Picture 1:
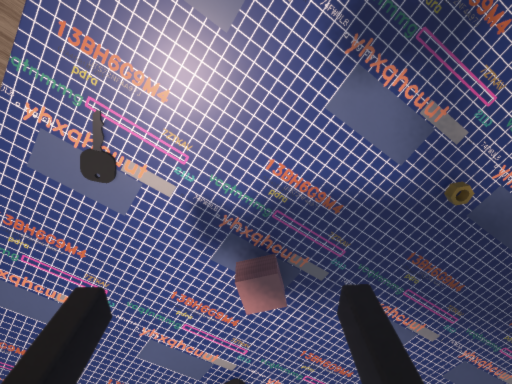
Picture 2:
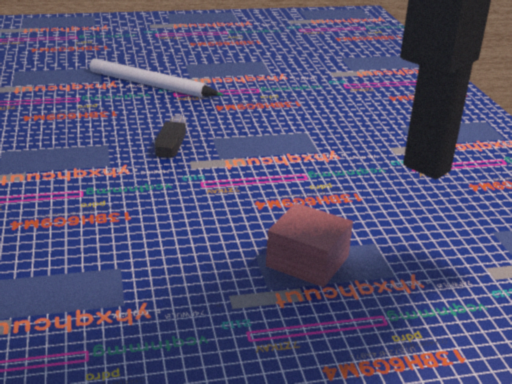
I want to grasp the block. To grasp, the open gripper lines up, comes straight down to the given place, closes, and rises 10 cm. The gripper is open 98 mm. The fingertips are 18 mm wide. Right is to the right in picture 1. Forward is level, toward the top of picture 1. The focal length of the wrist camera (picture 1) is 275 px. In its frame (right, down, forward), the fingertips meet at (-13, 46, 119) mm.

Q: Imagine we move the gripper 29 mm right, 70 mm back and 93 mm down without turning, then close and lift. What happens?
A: It's held firmly, and lifts cleanly.
